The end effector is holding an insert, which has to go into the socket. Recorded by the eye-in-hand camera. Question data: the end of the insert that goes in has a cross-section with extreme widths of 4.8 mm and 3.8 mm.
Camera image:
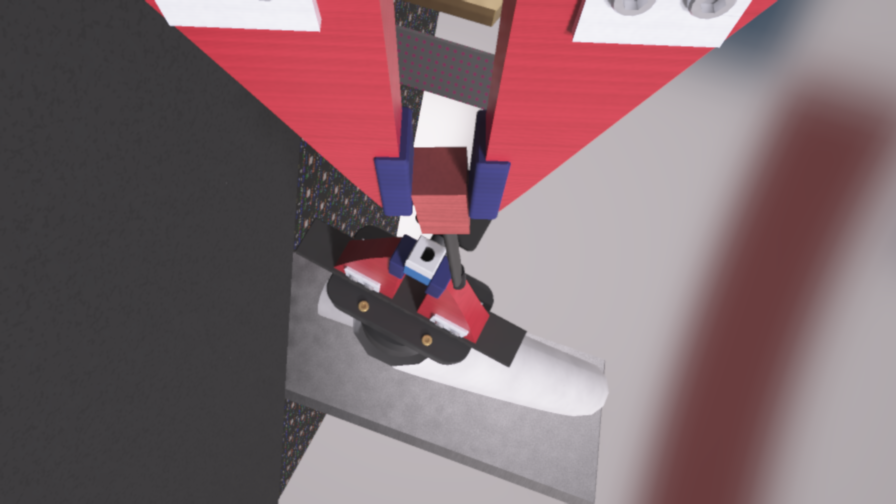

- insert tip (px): (458, 282)
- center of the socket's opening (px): (427, 254)
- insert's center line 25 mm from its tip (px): (452, 250)
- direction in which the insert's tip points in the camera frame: [0.07, 0.38, 0.92]
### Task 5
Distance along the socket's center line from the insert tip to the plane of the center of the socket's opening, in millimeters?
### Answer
Can't tell exactly when looking along the axis: probably 0 to 18 mm. A look from the side would help.
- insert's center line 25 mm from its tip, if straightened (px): (471, 267)
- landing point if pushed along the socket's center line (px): (453, 288)
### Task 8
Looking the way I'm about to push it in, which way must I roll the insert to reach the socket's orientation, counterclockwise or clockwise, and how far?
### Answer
Clockwise, 26°.
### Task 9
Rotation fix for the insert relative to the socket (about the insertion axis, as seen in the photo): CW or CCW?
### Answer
CW
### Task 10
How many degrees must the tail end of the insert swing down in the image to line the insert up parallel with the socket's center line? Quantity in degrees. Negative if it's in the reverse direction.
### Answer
11
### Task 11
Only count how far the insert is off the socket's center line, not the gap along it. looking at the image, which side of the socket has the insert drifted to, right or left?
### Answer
right
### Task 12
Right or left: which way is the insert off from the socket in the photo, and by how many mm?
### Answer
Right, 8.5 mm
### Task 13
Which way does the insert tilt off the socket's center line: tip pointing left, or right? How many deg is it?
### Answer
11° right
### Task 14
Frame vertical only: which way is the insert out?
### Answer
Toward the bottom
